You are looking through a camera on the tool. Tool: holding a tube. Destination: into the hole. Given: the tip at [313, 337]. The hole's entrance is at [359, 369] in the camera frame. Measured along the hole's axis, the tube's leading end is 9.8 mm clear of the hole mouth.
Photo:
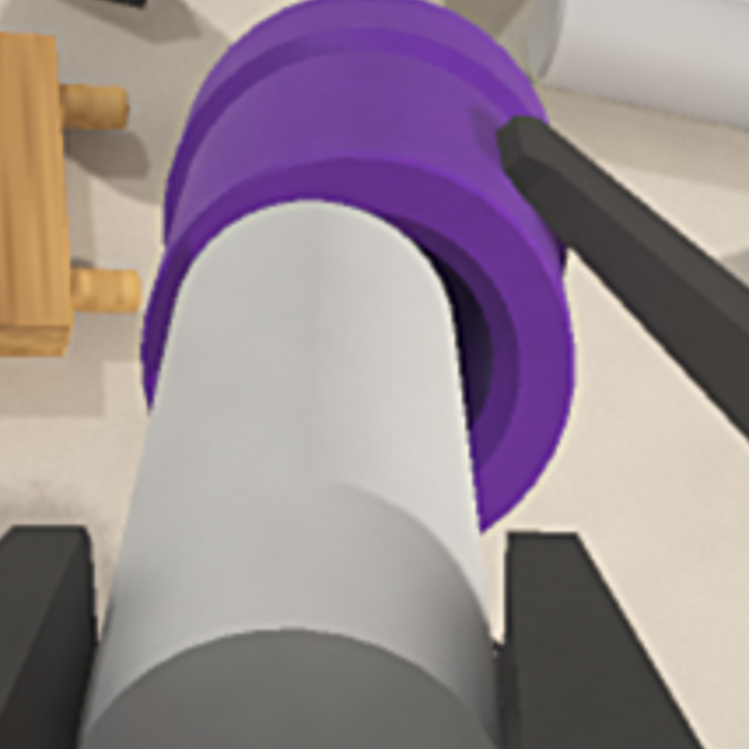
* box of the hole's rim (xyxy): [224, 237, 494, 496]
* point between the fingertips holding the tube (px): [301, 659]
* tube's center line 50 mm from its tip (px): [300, 625]
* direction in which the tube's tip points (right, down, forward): [-0.08, -0.44, 0.89]
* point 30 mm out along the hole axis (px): [350, 525]
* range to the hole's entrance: 18.4 cm
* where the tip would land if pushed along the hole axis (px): [318, 294]

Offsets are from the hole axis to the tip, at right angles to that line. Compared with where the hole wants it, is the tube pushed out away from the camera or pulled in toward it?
Pulled in

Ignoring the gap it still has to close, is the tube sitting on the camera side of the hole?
Yes

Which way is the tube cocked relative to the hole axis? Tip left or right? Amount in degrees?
left, 1°

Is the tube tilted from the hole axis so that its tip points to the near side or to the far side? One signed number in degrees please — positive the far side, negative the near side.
1

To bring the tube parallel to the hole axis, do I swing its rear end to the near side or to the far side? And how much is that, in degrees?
far side, 1°
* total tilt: 2°
